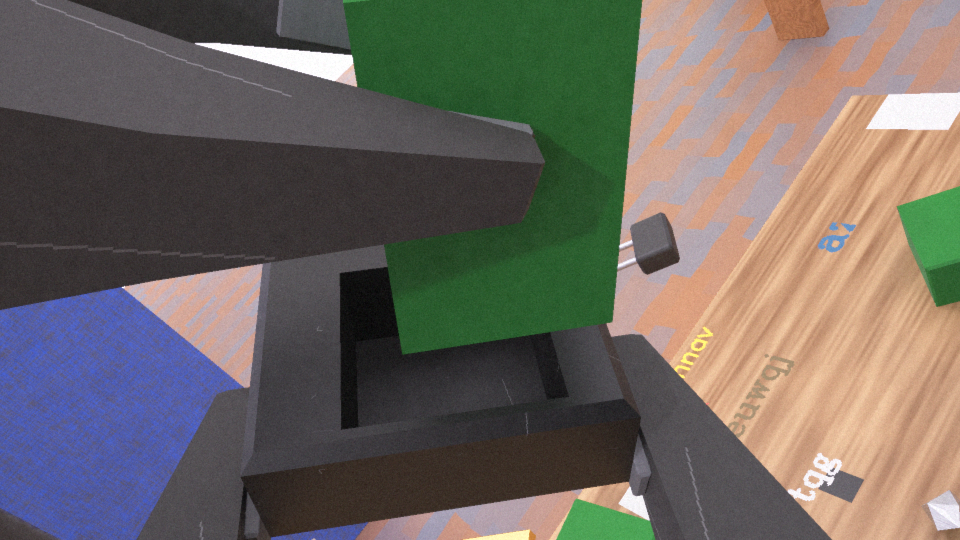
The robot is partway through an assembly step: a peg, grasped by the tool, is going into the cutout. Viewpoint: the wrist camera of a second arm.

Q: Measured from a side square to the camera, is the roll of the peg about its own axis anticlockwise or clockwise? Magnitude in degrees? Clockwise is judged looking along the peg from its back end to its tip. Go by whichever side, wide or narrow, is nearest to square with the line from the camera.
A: Anticlockwise, 8°
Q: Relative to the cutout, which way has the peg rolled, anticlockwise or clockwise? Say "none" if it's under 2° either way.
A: none
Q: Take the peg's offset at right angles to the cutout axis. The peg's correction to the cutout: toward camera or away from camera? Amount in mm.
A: Toward camera, 0.6 mm.
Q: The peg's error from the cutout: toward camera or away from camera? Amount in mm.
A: Away from camera, 0.6 mm.
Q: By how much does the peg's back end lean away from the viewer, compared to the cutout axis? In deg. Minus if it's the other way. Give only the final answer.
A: 3
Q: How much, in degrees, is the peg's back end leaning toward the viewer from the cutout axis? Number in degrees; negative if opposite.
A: -3
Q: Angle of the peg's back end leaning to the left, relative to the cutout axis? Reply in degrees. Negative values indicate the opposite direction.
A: 0
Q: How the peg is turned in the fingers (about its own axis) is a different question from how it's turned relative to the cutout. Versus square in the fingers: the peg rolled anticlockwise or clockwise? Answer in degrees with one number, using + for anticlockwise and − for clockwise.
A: 0
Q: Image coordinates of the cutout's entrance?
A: (443, 329)
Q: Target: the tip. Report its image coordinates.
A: (490, 277)
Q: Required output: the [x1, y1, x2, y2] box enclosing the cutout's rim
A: [339, 249, 568, 429]
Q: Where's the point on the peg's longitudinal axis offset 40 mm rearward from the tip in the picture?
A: (476, 14)
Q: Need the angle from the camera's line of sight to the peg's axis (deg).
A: 50°
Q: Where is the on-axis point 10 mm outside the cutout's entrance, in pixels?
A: (438, 284)
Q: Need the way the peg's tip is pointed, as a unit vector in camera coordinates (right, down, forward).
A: [0.05, 0.77, 0.64]
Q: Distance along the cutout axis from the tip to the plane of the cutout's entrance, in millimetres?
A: 9.9 mm
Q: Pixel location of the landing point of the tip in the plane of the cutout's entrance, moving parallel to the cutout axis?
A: (492, 322)
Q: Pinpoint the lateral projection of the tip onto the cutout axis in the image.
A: (438, 284)
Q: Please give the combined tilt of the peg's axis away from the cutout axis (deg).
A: 3°
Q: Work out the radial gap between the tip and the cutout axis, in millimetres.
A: 7.9 mm
